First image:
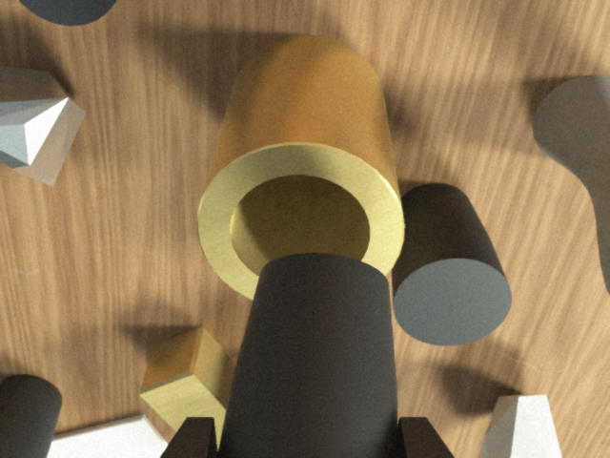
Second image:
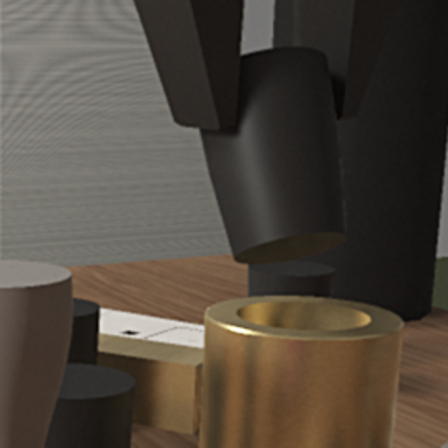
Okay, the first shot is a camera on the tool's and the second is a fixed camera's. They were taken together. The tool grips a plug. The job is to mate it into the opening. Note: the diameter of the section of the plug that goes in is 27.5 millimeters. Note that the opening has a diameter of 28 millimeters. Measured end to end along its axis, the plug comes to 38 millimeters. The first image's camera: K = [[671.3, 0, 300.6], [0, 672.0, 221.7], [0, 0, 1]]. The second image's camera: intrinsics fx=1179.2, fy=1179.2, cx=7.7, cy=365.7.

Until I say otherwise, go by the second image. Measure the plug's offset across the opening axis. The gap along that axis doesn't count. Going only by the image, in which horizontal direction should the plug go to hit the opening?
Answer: Rightward

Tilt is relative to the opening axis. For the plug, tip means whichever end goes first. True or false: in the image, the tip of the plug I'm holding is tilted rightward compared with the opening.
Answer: True

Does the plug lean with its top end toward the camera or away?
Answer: away

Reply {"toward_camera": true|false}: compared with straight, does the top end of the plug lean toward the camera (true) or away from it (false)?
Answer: {"toward_camera": false}

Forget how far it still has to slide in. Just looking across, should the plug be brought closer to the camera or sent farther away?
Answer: farther away

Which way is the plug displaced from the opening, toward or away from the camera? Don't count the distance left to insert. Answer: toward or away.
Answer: toward

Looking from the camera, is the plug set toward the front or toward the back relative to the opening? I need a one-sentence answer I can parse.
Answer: It is set toward the front.
